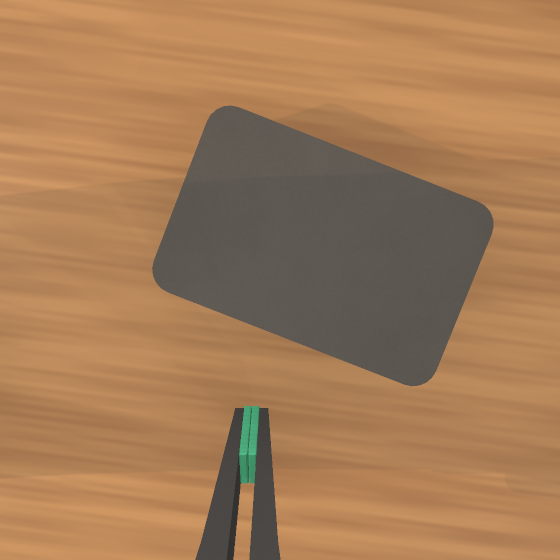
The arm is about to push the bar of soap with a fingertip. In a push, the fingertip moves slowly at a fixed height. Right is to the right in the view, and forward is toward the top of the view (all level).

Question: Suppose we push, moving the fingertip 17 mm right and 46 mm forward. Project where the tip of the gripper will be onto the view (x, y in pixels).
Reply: (302, 283)

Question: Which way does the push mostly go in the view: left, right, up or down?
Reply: up

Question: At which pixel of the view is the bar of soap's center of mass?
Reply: (318, 248)

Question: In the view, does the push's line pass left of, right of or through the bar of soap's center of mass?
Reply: Through it

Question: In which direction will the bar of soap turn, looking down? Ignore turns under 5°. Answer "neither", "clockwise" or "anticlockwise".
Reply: neither
